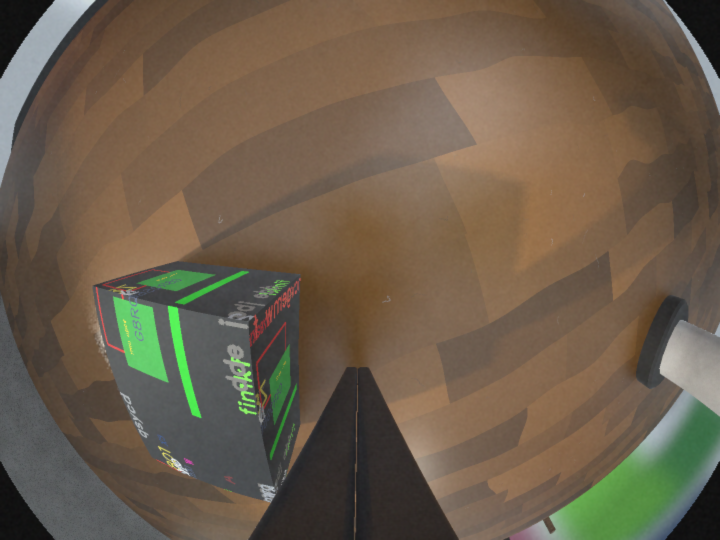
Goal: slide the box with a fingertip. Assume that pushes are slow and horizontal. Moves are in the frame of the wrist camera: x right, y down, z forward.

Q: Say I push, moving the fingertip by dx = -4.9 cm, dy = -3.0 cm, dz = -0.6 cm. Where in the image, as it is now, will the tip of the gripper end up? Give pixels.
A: (235, 309)

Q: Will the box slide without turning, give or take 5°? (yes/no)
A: no

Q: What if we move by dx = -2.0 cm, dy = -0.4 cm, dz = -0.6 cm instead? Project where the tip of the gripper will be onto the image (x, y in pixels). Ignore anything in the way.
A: (307, 374)

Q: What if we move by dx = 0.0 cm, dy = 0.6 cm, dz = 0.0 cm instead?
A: (357, 393)
